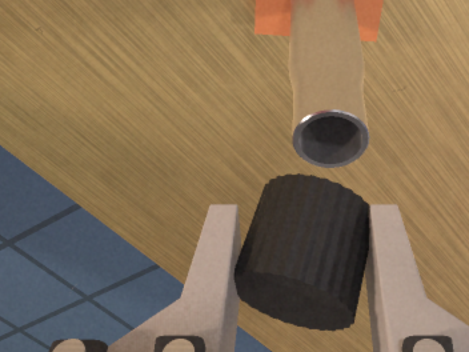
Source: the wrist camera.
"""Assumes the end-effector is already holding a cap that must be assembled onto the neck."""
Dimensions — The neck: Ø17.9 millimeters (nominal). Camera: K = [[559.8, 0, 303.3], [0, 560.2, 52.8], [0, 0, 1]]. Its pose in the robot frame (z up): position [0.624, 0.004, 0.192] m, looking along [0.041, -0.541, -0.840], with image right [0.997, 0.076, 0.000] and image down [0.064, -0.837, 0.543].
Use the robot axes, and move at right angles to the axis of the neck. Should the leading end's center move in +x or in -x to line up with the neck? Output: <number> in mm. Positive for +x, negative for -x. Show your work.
Move right ≈ 3.4 mm, along [0.99, 0.13, 0.00]
Move away from the camera ≈ 1.8 mm, along [0.13, -0.99, 0.00]
x: 3.4 × 0.99 + 1.8 × 0.13 = 3.6 mm
Answer: 3.6
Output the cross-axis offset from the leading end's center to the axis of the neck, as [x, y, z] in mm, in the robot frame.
[3.6, -1.4, 0.0]
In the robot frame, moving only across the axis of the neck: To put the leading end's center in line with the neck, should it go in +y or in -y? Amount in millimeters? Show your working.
Move right ≈ 3.4 mm, along [0.99, 0.13, 0.00]
Move away from the camera ≈ 1.8 mm, along [0.13, -0.99, 0.00]
y: 3.4 × 0.13 + 1.8 × -0.99 = -1.3 mm
Answer: -y, 1.3 mm
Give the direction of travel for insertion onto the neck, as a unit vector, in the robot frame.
[0.00, 0.00, -1.00]
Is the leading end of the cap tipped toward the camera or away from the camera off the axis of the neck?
toward
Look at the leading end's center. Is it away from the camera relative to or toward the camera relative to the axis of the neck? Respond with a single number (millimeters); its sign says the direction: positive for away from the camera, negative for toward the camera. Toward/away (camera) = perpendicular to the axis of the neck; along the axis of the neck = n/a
-1.8
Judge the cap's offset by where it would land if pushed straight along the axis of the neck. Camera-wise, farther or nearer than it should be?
Nearer
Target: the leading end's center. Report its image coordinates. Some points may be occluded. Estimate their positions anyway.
(317, 207)
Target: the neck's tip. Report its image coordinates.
(330, 140)
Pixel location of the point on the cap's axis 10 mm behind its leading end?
(304, 254)
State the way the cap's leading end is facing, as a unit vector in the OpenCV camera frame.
[0.27, -0.70, 0.66]
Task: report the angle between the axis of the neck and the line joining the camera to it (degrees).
42°
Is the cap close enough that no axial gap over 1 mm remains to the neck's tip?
no
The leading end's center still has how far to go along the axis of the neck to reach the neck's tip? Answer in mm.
21.2 mm
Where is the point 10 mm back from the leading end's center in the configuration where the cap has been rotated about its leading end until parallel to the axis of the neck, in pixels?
(319, 249)
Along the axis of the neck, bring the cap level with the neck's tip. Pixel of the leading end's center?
(315, 135)
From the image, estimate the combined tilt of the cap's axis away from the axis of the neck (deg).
20°
